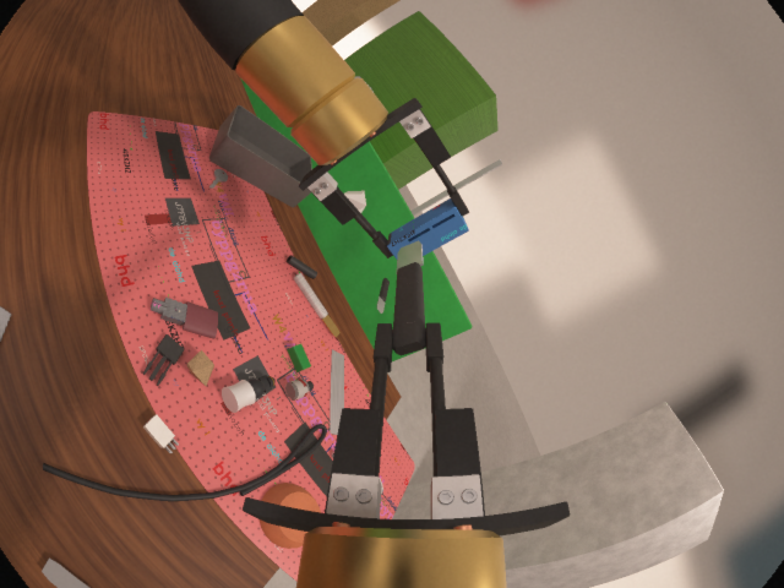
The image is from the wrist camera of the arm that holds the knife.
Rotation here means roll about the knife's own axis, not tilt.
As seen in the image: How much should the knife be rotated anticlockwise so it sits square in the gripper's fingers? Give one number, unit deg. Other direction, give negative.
-23.3

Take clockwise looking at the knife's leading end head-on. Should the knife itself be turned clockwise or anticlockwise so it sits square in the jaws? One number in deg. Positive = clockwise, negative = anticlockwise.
-23.3

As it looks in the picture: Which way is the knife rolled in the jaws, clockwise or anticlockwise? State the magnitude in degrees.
23.3° anticlockwise

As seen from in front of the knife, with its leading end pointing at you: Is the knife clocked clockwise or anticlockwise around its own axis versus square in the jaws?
clockwise
